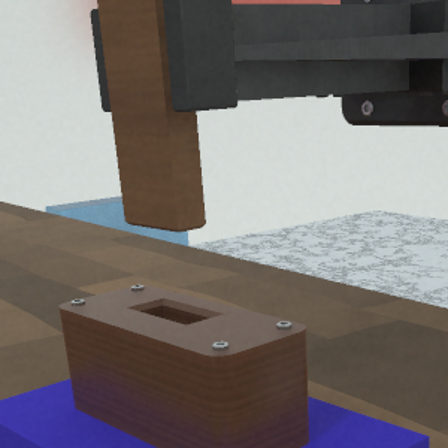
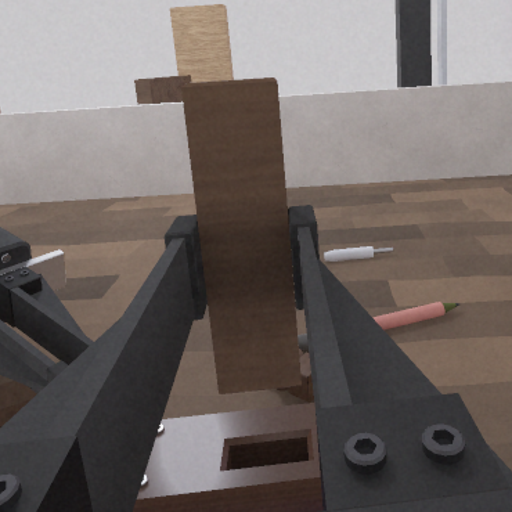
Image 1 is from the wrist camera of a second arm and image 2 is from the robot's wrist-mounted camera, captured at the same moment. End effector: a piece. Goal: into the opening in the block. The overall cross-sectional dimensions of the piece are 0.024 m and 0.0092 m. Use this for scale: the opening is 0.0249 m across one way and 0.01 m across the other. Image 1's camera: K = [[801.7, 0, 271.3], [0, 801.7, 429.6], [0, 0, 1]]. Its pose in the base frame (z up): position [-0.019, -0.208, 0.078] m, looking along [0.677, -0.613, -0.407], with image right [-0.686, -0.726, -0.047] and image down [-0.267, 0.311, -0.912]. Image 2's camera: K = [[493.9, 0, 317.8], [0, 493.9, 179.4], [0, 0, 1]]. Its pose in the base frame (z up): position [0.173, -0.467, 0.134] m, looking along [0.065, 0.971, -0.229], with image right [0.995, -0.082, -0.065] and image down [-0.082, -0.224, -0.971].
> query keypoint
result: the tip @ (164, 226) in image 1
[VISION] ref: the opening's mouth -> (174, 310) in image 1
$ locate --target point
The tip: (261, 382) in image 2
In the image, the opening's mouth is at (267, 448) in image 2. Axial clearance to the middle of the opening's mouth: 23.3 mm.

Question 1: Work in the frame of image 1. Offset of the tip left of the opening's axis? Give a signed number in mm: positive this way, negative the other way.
0
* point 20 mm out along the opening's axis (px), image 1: (167, 238)
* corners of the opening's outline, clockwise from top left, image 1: (134, 307), (162, 300), (216, 314), (187, 322)
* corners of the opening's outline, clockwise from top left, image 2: (228, 441), (306, 432), (308, 456), (225, 466)
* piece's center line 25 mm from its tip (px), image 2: (253, 306)
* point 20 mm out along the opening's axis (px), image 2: (261, 392)
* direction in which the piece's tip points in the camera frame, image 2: [0.06, 0.97, 0.22]
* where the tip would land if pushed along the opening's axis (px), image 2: (268, 448)
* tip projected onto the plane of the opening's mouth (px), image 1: (173, 310)
